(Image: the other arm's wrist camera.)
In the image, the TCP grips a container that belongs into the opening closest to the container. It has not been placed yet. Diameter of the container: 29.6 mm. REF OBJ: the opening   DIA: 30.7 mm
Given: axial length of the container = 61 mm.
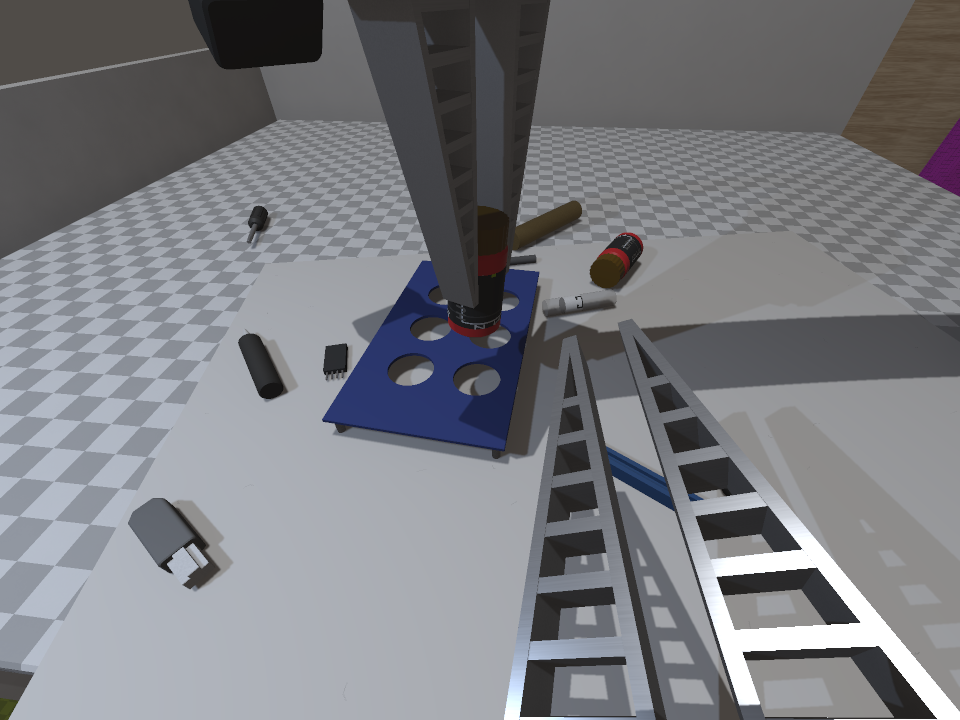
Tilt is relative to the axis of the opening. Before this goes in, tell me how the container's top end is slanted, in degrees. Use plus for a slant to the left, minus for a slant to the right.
-4°
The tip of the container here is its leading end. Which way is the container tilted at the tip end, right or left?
Left
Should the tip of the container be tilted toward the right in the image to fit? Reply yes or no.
yes
